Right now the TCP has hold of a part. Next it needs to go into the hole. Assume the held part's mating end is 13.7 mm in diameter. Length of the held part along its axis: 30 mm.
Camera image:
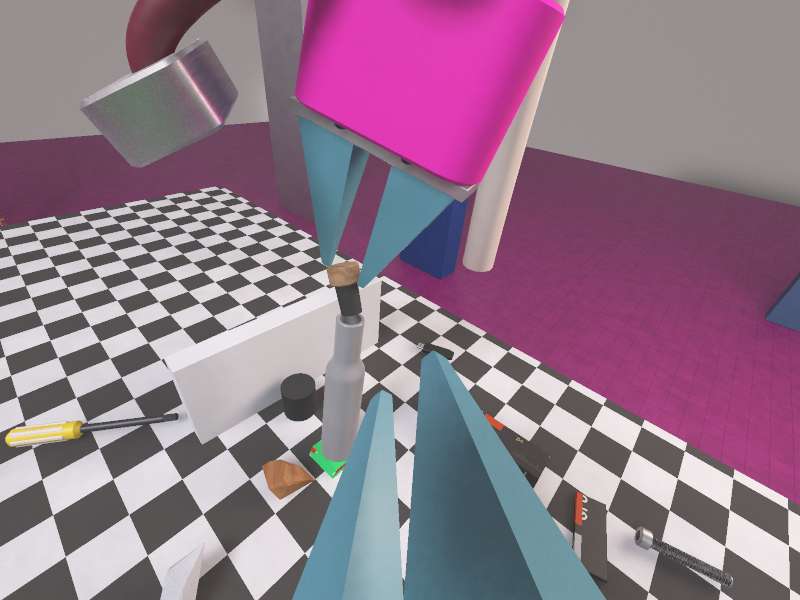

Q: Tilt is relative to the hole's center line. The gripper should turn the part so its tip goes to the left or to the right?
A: So the tip goes to the left.

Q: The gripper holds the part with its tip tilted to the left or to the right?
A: The tip is tilted to the right.

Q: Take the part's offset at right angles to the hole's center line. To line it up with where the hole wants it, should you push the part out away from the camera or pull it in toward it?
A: Push out

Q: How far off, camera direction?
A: 6 mm too close to the camera.

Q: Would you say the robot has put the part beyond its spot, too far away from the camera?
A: No

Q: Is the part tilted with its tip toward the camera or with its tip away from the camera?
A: It's tilted 15° with its tip toward the camera.

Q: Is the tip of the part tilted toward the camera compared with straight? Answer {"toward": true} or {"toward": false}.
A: {"toward": true}

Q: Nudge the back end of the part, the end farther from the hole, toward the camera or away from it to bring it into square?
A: Toward the camera
